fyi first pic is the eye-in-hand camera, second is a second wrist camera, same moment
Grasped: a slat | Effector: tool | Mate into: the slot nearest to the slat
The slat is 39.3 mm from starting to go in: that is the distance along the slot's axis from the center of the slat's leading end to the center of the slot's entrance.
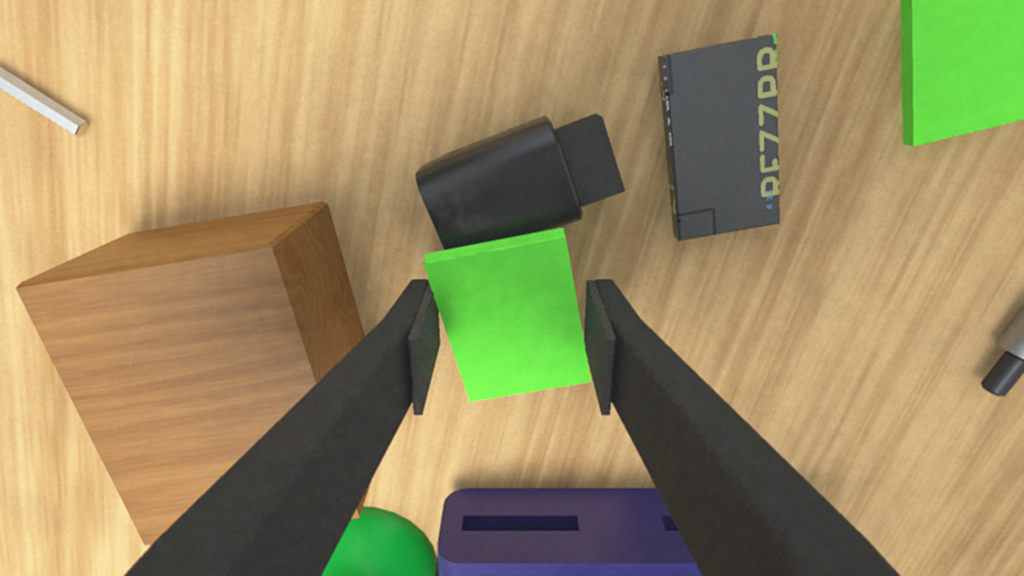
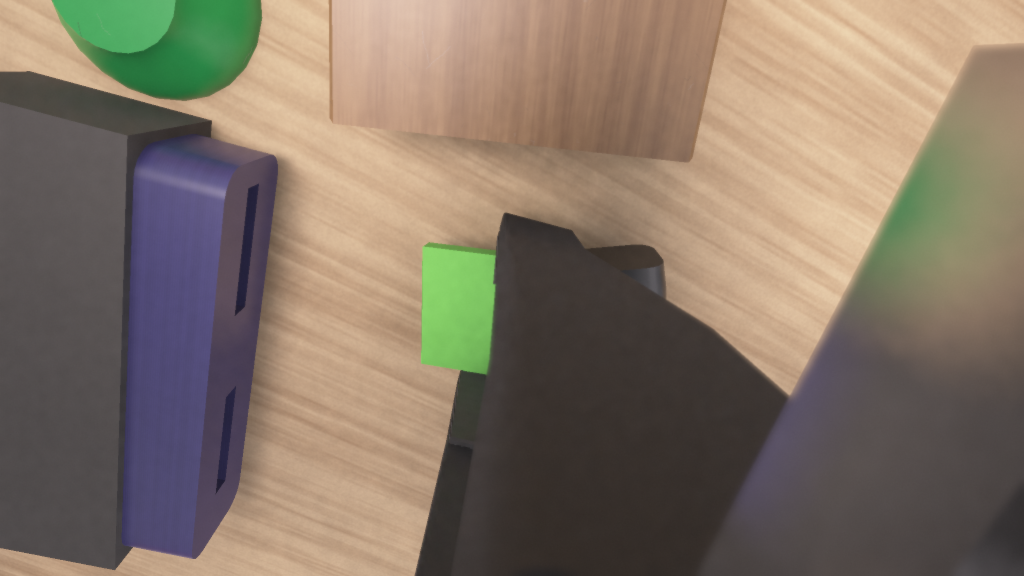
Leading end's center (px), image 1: (529, 386)
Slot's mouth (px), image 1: (520, 523)
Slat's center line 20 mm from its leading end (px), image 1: (511, 317)
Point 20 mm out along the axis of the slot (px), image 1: (520, 457)
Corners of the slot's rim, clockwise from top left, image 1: (463, 515), (577, 515), (579, 530), (461, 530)
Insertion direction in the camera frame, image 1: [0.00, 0.93, 0.36]
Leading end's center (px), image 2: (424, 304)
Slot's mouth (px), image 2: (246, 251)
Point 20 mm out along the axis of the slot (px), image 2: (339, 274)
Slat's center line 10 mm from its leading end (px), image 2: (467, 310)
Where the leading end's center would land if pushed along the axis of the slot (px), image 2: (245, 259)
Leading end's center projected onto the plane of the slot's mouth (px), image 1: (528, 523)

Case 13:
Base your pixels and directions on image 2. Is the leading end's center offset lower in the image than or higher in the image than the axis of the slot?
Lower

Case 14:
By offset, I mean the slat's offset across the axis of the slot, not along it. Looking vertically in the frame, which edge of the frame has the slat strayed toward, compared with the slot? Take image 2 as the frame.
The bottom edge

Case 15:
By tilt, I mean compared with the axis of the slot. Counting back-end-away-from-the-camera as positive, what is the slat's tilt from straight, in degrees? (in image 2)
-16.1 degrees

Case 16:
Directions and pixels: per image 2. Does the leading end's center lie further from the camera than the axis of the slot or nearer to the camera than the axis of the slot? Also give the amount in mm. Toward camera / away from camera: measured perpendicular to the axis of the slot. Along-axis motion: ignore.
Further, 0.7 mm

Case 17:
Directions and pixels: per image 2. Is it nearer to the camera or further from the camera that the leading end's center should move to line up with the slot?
Nearer

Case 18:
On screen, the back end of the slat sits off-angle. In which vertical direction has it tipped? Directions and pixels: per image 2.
Up

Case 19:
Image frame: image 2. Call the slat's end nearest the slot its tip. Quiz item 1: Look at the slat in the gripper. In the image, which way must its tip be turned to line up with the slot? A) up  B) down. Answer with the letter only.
A
